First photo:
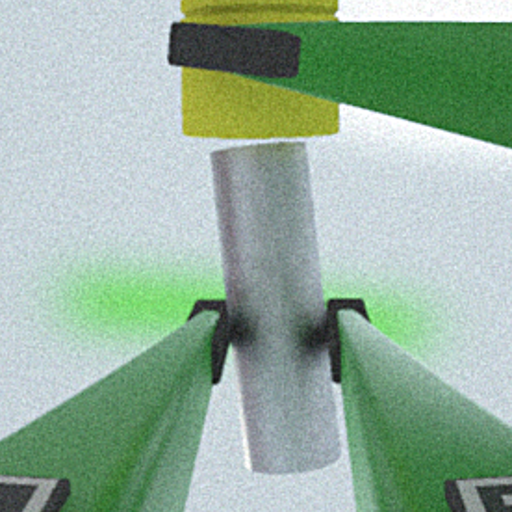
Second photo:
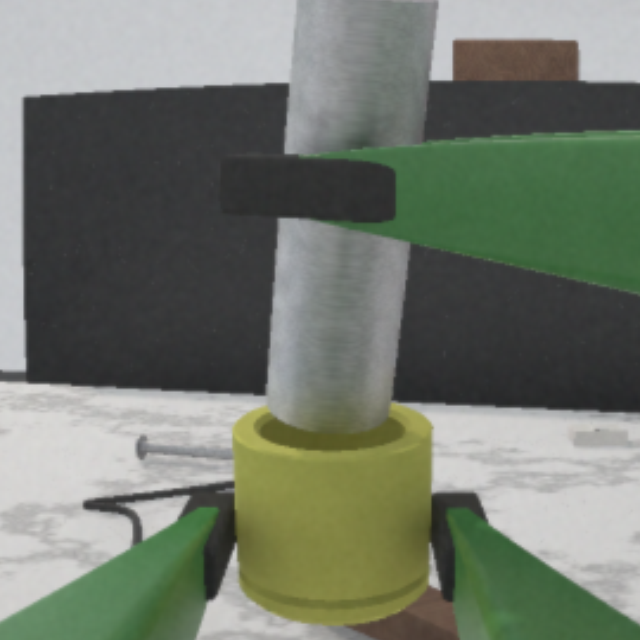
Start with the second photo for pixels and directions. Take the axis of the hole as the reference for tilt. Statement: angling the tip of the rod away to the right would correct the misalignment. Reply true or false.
true
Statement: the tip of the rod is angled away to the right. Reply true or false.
false
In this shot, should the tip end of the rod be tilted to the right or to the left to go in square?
It should be tilted to the right.
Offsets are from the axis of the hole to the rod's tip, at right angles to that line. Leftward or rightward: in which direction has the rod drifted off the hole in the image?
Leftward
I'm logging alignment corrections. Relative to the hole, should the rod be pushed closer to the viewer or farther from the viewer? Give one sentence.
It should be pushed closer to the viewer.
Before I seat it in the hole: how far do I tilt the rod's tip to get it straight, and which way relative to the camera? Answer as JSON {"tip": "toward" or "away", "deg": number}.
{"tip": "toward", "deg": 10}
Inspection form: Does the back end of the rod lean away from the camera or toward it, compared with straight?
The back end leans 10° toward the camera.
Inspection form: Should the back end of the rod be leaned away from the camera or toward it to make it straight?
The back end should be leaned 10° away from the camera.
